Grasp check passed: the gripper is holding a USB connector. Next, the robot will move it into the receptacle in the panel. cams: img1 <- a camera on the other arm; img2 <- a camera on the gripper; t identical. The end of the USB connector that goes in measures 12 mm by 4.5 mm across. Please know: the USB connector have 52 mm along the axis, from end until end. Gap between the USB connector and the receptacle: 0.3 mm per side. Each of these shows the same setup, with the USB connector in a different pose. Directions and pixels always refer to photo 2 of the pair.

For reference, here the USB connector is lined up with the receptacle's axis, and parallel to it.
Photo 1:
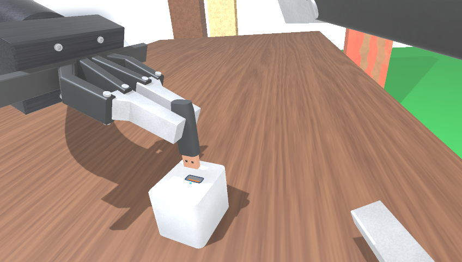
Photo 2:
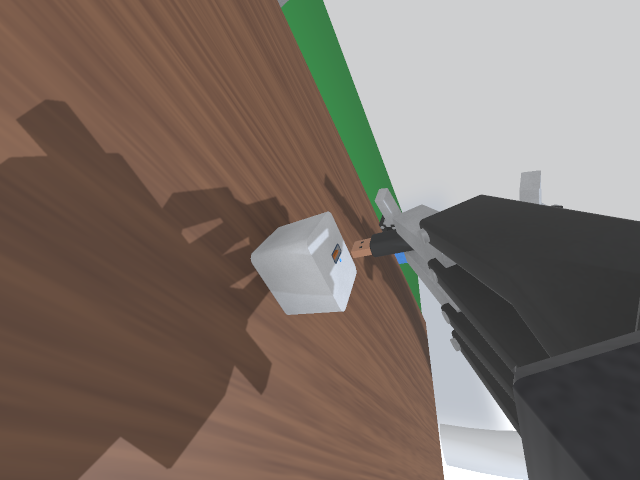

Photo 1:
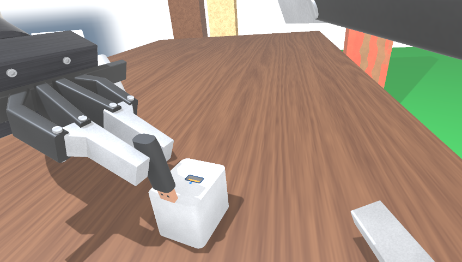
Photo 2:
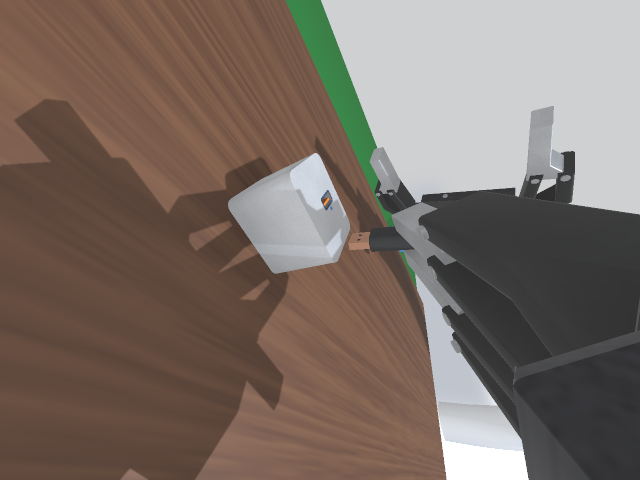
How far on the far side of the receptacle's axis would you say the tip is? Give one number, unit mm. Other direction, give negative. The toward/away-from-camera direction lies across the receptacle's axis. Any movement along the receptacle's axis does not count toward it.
+8.9

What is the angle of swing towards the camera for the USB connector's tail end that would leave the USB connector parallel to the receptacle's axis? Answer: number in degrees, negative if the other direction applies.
+4

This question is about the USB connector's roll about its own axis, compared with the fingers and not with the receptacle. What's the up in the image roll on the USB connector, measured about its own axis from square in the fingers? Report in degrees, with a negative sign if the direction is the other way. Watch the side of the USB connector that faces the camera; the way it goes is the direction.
0

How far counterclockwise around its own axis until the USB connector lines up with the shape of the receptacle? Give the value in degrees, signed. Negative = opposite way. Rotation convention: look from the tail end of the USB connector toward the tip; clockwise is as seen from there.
+3

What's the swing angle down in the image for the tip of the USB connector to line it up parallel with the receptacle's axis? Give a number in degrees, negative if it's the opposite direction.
+9
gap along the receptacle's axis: 3.3 mm
